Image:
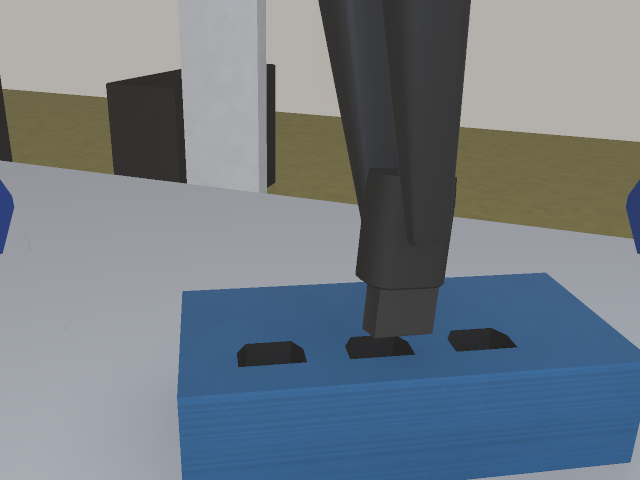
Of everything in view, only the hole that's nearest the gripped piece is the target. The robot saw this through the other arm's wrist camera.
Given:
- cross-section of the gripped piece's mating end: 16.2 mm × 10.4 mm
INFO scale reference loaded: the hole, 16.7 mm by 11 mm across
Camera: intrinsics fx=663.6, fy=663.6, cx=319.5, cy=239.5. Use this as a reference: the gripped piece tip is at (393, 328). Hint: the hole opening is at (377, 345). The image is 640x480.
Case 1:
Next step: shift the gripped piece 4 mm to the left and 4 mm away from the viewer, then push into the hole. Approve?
No. Tilt the gripped piece's rear end 3° to the left and 8° toward the viewer, pivoting on its lower end. Twist it 14° clockwise, as seen from its rear end. Then make that move, and guide it straight in.
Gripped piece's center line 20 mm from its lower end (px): (403, 250)
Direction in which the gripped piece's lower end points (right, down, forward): [-0.09, 0.97, 0.23]
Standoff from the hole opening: 7 mm
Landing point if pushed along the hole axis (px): (391, 354)
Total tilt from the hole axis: 9°
